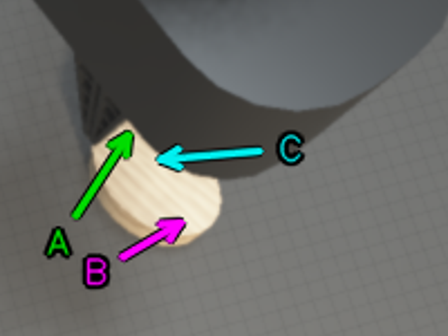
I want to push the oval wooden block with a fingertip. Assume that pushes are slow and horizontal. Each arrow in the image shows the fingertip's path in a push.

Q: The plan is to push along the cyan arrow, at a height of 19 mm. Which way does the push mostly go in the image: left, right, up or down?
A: left

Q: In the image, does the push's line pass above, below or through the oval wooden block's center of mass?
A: Above it

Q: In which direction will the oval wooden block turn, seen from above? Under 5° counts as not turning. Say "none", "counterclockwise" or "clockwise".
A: counterclockwise
